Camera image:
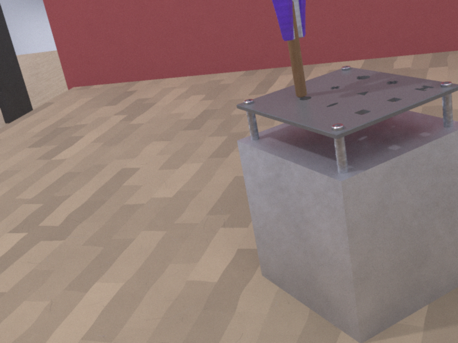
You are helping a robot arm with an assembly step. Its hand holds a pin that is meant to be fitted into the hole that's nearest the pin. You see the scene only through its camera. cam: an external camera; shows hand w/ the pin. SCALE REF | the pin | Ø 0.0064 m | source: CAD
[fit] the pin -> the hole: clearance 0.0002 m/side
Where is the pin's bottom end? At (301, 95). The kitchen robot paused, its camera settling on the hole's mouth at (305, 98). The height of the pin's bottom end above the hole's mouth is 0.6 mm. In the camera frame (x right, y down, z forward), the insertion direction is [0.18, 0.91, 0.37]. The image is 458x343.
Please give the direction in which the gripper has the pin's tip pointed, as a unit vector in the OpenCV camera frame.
[0.20, 0.83, 0.52]

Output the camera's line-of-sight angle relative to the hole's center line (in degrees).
73°

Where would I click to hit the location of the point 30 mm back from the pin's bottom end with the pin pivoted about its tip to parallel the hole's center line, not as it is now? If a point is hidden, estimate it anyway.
(294, 43)

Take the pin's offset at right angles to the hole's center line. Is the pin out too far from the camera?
Yes

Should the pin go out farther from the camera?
No

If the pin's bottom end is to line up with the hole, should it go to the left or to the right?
right

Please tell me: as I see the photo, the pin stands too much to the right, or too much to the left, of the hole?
Too much to the left

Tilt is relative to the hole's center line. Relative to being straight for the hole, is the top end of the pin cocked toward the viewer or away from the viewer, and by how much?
Toward the viewer, 10°

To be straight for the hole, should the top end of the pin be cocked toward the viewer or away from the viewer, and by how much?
Away from the viewer, 10°
